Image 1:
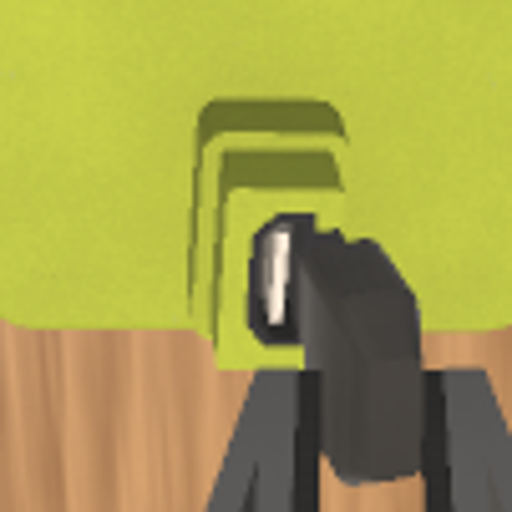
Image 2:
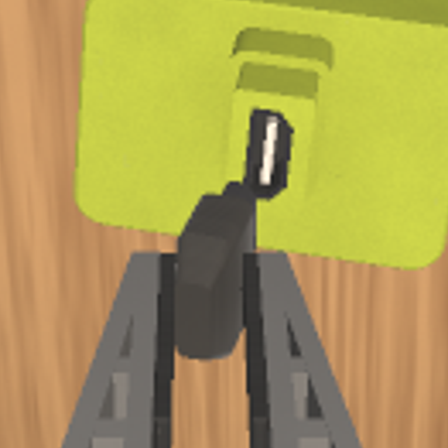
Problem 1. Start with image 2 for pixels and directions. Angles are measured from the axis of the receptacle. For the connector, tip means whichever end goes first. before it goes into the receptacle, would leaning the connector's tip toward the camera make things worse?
yes
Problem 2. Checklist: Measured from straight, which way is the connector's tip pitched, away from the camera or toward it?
The tip is pitched 3° toward the camera.
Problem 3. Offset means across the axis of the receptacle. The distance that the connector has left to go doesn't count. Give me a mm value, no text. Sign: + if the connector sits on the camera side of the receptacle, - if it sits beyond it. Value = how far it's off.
-5
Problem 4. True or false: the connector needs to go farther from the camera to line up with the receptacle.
False
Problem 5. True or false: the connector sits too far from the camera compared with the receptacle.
True
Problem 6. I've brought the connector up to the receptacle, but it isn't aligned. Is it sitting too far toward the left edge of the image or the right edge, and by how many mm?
The left edge, 2 mm
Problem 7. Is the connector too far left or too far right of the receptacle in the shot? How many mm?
Left, 2 mm
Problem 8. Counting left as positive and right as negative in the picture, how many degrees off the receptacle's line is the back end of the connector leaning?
9°
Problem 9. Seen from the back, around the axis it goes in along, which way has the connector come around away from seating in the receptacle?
Counterclockwise
